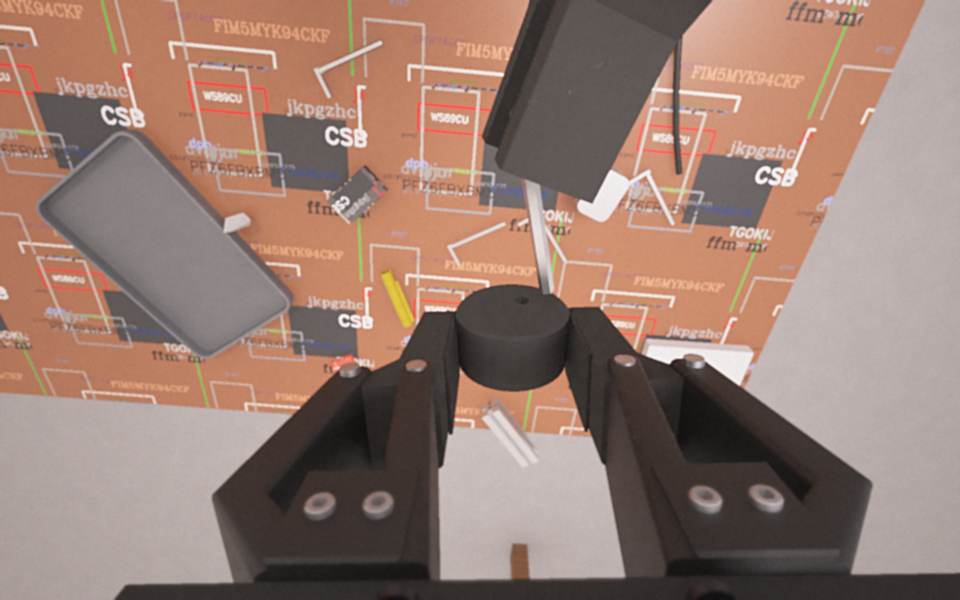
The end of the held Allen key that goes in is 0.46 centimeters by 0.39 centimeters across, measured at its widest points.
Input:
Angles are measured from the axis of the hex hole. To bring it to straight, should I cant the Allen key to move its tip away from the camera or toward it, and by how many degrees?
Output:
Tip toward the camera, 5°

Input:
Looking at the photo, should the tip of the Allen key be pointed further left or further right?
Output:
It should be pointed further left.

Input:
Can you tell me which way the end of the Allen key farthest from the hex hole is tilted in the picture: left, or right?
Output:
Left

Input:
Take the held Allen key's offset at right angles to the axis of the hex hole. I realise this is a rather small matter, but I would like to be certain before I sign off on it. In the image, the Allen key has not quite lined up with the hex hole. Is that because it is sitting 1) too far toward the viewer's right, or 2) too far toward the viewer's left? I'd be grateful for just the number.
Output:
1

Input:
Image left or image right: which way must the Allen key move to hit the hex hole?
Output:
Image left

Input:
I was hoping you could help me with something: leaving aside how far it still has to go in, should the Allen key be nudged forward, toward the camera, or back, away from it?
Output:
forward

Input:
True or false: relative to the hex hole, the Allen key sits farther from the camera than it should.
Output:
True
